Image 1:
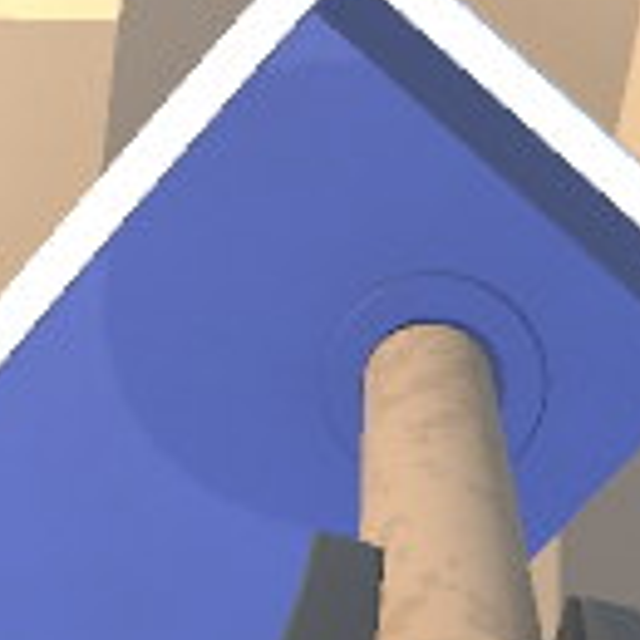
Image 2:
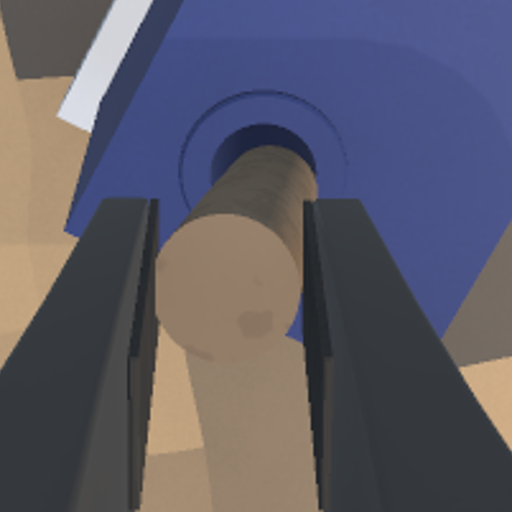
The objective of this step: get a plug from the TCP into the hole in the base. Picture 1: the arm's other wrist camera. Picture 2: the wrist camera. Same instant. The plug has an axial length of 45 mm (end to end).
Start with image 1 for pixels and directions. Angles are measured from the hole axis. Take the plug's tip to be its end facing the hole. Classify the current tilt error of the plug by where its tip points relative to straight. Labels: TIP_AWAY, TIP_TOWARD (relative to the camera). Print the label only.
TIP_TOWARD

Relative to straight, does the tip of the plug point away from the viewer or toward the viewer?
toward

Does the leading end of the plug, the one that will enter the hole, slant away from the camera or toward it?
toward

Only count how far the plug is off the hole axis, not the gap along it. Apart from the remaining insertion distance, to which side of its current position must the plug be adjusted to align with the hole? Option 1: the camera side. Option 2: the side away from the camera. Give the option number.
2

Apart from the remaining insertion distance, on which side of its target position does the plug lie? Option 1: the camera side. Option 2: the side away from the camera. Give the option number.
1

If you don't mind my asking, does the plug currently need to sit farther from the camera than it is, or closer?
farther

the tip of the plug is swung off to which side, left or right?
left

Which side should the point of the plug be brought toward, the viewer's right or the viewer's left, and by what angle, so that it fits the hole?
The viewer's right, 3.8°

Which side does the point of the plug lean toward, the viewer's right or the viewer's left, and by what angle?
The viewer's left, 3.8°
